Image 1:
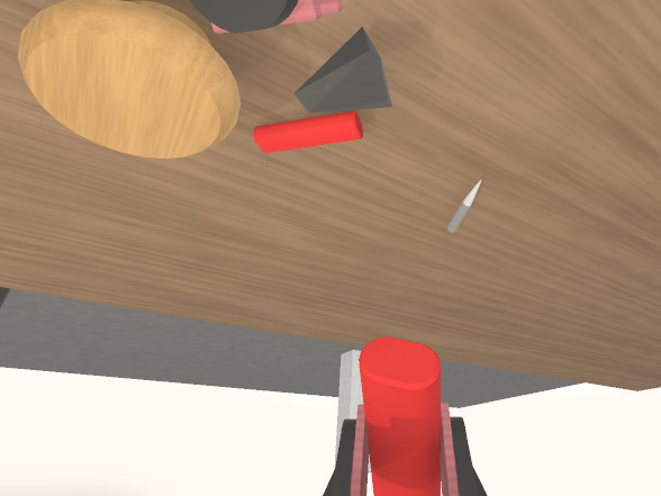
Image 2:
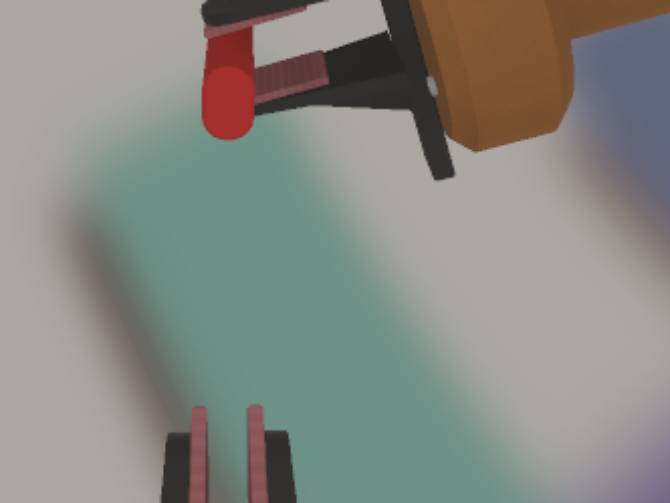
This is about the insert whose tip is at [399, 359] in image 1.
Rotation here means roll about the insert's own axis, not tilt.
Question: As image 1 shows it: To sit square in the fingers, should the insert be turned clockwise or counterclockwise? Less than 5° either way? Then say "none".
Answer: Counterclockwise
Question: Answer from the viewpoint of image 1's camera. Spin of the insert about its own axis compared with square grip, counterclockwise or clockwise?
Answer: Clockwise
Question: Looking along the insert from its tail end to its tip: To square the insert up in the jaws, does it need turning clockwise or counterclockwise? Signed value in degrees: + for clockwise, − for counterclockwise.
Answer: 18.7
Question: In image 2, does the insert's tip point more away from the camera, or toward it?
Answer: Toward
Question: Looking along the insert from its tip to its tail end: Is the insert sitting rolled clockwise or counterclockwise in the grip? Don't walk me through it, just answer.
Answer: Clockwise
